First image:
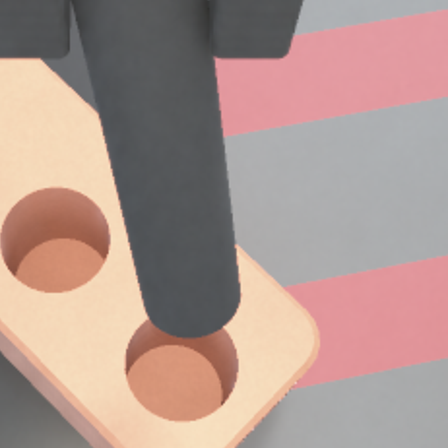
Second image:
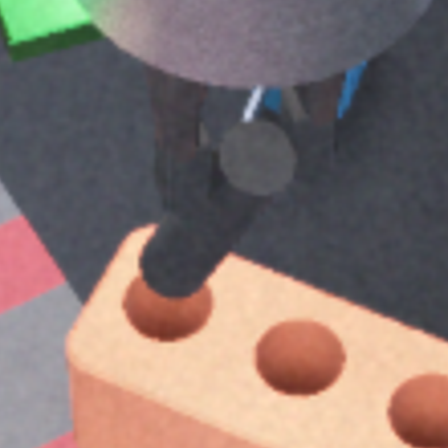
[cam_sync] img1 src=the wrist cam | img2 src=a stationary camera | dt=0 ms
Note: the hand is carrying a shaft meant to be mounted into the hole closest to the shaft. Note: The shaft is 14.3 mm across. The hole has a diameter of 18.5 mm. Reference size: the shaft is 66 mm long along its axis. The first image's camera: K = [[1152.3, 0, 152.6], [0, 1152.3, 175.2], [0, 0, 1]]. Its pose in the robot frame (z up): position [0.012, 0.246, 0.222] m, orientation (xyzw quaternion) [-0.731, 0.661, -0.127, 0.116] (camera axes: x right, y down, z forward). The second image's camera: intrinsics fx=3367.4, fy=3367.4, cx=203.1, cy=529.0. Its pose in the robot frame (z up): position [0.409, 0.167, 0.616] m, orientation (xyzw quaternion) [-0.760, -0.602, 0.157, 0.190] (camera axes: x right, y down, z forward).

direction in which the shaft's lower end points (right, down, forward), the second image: [-0.24, 0.22, 0.95]
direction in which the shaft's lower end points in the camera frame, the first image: [0.12, 0.62, 0.77]
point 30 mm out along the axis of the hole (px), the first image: (193, 323)
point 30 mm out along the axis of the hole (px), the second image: (165, 220)
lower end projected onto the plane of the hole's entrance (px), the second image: (175, 326)
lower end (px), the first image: (191, 295)

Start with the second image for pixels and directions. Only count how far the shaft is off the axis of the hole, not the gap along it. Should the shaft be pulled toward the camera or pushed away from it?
pushed

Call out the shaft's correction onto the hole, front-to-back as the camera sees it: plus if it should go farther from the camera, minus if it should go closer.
+5.6 mm
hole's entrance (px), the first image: (181, 364)

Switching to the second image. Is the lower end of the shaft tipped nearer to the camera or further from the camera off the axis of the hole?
further

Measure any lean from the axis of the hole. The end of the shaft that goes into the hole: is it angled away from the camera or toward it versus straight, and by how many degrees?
Away from the camera, 16.1°
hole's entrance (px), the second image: (168, 303)

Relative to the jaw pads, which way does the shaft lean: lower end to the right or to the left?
left

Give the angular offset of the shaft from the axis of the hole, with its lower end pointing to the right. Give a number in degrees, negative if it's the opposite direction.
-13.7

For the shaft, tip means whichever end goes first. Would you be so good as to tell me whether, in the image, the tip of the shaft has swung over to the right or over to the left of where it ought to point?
It has swung 13.7° over to the left.
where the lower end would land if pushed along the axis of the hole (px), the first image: (182, 329)
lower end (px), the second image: (173, 264)
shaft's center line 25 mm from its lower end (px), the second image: (203, 226)

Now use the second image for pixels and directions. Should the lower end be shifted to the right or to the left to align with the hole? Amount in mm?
1.4 mm left

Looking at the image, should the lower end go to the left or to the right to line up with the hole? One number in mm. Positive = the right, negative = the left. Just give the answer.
-1.4
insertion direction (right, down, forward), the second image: [0.01, 0.48, 0.88]

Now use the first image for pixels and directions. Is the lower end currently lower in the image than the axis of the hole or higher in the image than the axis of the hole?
higher

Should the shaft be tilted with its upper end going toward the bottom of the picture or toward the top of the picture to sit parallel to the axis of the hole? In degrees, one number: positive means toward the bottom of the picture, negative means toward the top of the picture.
19.0
